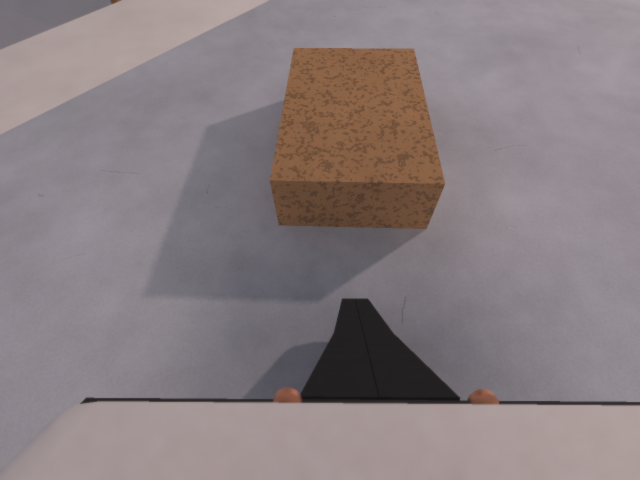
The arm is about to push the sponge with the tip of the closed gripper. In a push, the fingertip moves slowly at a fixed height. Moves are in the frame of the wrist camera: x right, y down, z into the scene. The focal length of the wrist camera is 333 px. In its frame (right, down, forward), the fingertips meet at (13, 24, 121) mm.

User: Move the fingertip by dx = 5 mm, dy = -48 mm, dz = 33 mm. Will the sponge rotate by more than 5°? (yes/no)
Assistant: no
